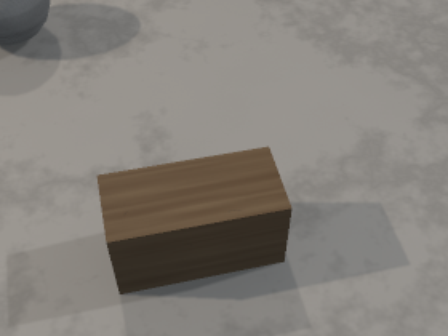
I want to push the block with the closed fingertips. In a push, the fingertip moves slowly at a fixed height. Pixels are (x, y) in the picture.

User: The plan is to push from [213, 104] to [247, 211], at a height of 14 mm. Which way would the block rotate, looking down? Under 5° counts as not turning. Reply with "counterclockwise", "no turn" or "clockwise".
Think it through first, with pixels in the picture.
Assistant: In the picture, it goes mostly down.
The center of mass is at [194, 220].
The push's line passes right of the center of mass.
Pushing down, right of the center of mass, turns it clockwise.
Answer: clockwise
